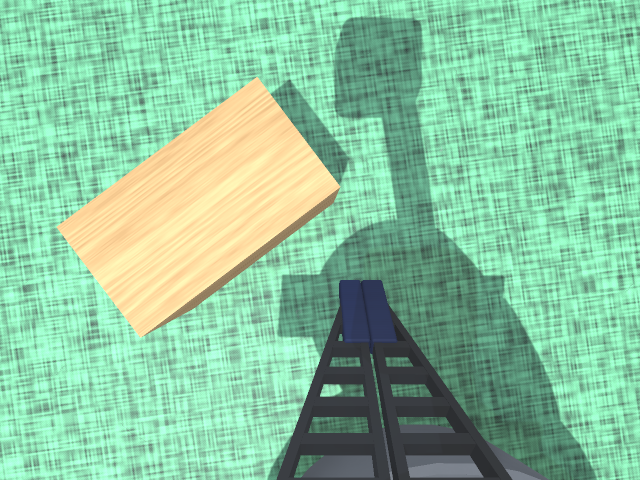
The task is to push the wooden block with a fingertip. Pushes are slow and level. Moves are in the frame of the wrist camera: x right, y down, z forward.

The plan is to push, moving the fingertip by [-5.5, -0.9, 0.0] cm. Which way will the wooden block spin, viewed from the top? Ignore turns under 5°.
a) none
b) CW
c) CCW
b

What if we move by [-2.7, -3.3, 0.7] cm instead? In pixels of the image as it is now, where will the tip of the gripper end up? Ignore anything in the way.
[292, 203]

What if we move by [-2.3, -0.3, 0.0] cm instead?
[301, 279]
